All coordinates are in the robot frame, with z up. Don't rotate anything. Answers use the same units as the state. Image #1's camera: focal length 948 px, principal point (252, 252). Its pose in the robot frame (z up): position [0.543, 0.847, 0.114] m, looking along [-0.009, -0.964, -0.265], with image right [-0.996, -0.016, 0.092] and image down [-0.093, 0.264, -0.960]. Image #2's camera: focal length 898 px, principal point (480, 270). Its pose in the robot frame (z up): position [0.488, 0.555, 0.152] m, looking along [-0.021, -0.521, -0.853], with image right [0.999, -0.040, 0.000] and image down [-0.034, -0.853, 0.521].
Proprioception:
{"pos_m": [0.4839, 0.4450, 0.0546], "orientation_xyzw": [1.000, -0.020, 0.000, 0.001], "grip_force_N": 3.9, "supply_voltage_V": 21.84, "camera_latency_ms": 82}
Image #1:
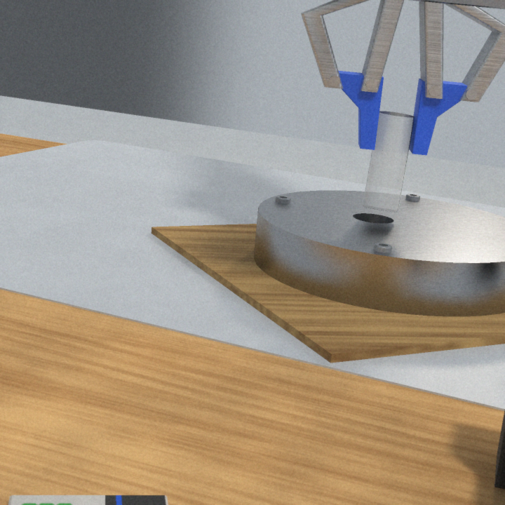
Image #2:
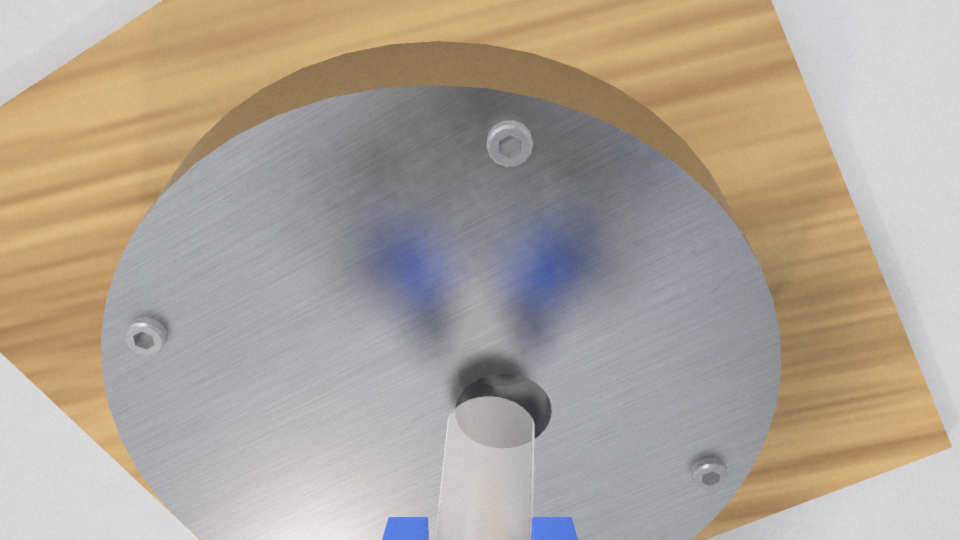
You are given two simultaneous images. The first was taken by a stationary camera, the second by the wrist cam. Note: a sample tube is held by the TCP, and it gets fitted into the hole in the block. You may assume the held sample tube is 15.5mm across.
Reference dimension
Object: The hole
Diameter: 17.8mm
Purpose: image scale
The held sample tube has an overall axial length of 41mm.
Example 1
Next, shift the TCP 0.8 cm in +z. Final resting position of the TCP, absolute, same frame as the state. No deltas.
[0.4839, 0.4450, 0.0626]

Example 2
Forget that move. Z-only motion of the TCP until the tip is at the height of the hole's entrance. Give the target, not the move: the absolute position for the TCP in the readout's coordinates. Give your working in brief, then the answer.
Now at [0.4839, 0.4450, 0.0546]
Move by [0.0000, 0.0000, -0.0043]
x: 0.4839 + 0.0000 = 0.4839
y: 0.4450 + 0.0000 = 0.4450
z: 0.0546 - 0.0043 = 0.0503
=> [0.4839, 0.4450, 0.0503]
